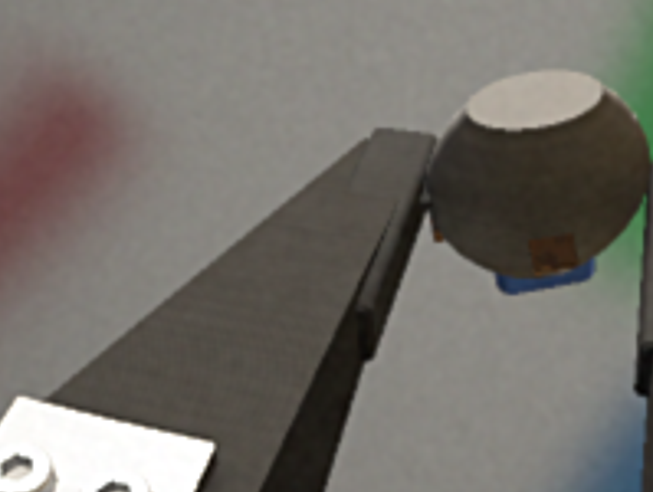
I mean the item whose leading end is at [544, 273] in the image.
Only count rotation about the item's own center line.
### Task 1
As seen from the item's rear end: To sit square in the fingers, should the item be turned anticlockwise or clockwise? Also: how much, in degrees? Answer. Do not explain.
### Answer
Clockwise, 18 degrees

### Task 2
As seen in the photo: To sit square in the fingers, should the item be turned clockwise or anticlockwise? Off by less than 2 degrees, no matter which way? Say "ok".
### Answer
Clockwise

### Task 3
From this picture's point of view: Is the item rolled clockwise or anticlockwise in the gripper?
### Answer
Anticlockwise
